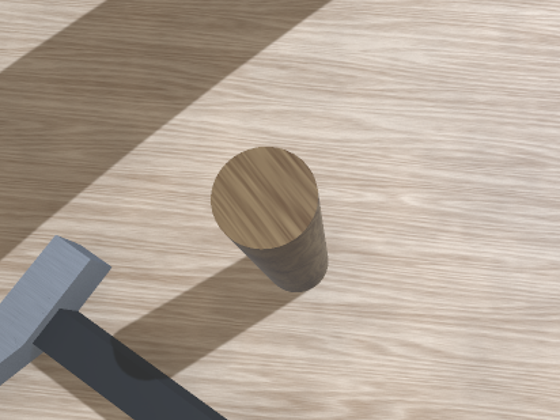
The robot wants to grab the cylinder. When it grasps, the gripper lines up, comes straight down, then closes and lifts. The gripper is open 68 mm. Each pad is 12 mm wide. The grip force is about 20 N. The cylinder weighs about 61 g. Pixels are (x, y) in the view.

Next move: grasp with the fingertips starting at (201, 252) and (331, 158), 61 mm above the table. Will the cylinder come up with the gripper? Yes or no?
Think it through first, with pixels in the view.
Way in: clear.
The fingers overlap it by 50 mm from their tips.
Width at the pads: 29 mm
Once gripped, the pads press on it about 10° from head-on.
Weight: about 61 g
Center of mass: (285, 237), 14 mm horizontally from the middle of where it's gripped
The pads can hold that.
Answer: Yes
